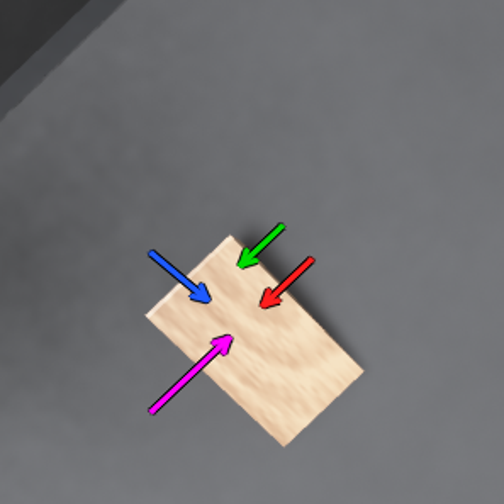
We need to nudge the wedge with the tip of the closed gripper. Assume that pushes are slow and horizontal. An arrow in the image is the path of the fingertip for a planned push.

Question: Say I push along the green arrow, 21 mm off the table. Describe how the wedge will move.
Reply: It slides, and turns counterclockwise by about 20° (seen from above).
